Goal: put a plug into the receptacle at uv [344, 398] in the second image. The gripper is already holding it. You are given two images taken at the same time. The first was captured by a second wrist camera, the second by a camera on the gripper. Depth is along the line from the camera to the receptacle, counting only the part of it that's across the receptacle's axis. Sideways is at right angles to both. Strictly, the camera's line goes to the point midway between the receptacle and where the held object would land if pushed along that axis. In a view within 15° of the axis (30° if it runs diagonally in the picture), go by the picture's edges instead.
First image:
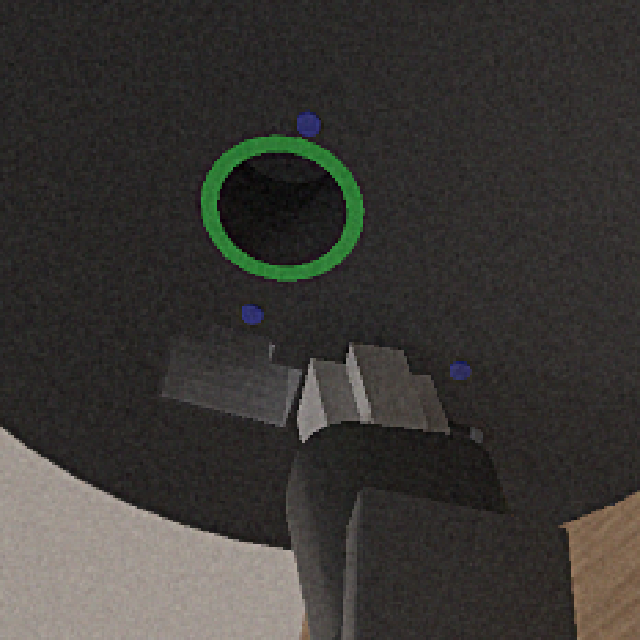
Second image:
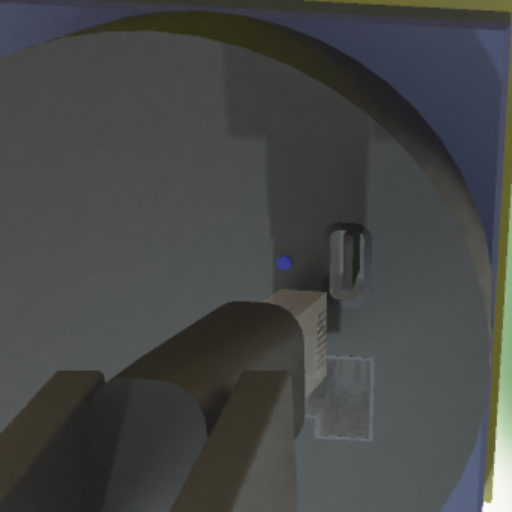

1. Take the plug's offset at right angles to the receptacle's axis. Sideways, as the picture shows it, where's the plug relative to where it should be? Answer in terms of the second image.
Too far left

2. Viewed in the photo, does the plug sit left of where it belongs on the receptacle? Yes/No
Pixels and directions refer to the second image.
Yes

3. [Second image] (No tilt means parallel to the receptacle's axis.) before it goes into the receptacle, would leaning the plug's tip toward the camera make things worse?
no

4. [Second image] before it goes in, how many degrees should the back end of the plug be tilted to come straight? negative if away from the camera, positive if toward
-4°

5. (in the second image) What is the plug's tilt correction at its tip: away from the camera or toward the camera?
The tip needs 4° toward the camera.

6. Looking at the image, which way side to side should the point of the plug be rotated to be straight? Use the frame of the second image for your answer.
Left

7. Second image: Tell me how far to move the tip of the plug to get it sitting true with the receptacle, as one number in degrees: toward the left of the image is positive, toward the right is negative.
12°

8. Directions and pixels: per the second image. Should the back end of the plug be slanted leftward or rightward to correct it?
It should be slanted rightward.

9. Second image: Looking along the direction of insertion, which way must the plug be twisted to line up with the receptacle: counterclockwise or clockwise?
clockwise

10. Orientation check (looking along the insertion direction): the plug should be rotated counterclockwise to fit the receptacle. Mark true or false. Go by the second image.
False

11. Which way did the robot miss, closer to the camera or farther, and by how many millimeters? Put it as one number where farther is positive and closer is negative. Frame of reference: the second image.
-9.7 mm

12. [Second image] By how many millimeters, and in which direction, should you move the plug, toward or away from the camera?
9.7 mm away from the camera

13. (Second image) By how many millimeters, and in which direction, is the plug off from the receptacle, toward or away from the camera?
9.7 mm toward the camera
